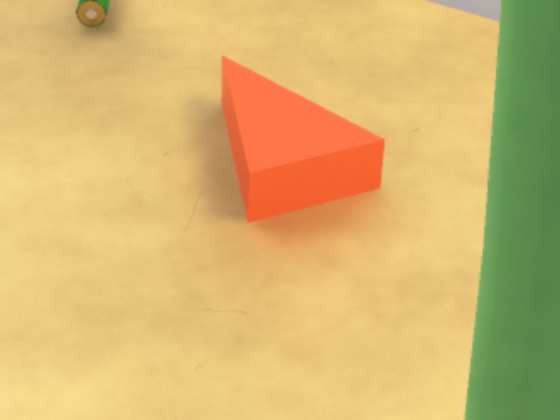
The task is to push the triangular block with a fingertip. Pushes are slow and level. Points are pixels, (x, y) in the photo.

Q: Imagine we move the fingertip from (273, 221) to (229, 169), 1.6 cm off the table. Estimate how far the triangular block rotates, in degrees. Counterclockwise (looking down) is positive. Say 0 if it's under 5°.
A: -28
